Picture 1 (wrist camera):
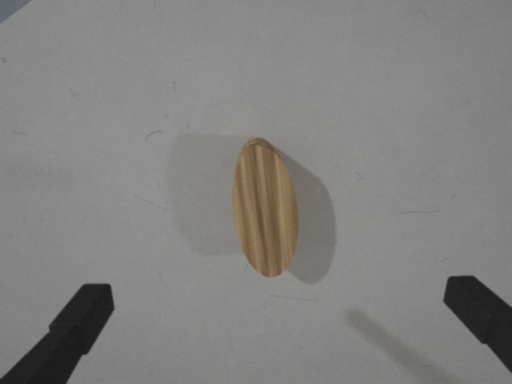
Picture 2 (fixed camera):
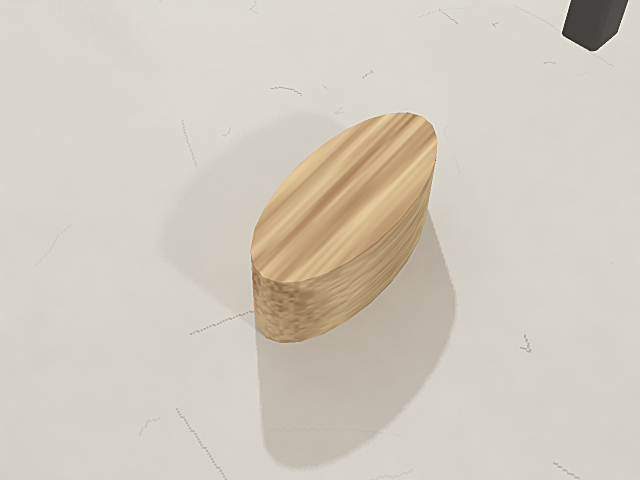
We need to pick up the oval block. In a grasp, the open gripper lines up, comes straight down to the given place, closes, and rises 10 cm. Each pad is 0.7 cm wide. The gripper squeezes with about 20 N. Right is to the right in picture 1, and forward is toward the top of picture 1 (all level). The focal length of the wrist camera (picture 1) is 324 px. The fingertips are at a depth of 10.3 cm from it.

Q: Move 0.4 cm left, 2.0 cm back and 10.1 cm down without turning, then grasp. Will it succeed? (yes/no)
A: yes
